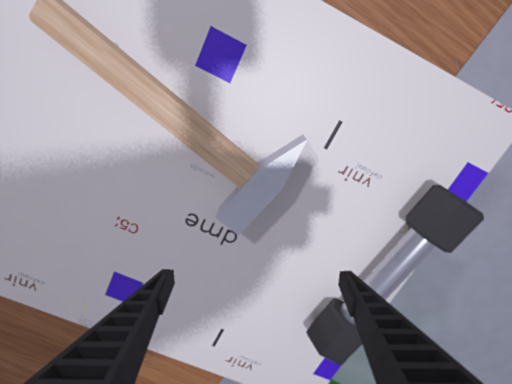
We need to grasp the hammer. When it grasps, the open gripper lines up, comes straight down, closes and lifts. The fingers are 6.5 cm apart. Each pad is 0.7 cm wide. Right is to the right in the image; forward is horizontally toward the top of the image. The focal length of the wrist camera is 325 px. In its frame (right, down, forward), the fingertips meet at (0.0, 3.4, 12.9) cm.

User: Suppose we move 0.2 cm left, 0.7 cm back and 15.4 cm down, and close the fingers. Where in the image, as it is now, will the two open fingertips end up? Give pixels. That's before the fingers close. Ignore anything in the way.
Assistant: (216, 176) and (292, 177)

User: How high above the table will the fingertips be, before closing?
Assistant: 0.4 cm

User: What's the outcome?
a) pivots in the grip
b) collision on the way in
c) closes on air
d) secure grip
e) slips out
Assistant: d
